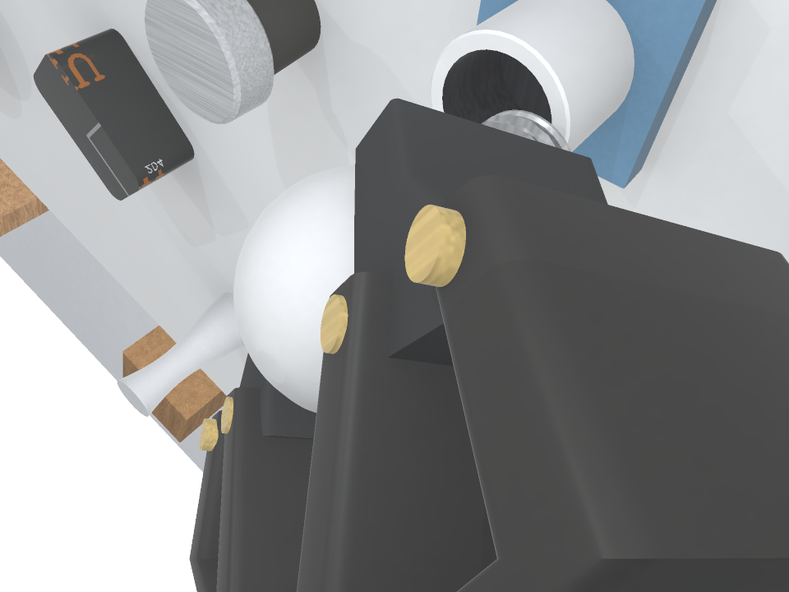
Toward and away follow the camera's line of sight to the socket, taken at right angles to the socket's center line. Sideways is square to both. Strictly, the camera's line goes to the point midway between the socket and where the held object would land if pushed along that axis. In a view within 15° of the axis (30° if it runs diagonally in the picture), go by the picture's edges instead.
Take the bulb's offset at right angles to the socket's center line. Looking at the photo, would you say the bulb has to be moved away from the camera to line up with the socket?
Yes
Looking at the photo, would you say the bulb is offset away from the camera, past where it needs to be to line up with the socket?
No
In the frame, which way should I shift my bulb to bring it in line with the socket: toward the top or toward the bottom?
top
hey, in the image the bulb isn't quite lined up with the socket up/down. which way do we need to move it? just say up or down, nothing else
up
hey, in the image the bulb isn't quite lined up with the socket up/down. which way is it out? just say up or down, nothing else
down
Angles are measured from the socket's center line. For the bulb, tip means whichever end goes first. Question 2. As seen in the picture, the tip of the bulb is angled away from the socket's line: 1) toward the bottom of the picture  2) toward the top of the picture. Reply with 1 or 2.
1
